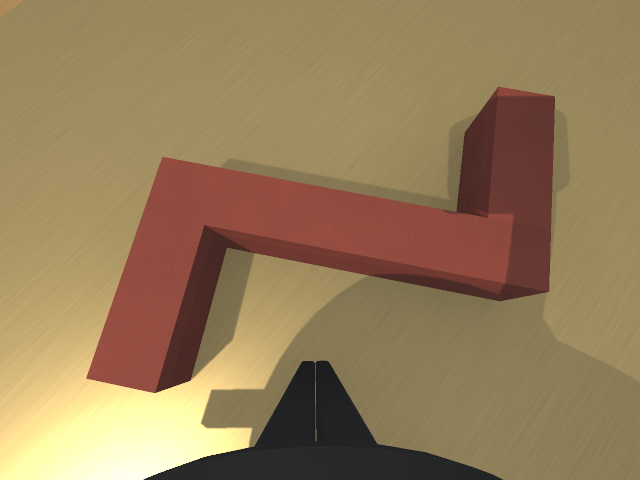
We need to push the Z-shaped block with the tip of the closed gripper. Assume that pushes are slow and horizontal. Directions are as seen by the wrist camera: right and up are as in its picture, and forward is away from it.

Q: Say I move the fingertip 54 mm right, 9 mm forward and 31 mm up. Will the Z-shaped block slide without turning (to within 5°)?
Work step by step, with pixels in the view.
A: The push goes from [315, 367] to [486, 259].
In the view, it goes mostly right.
The center of mass is at [343, 234]. Projected to the push's height, it's at [341, 241].
The push's line passes below the center of mass.
Pushing right, below the center of mass, turns it counterclockwise.
Answer: No.
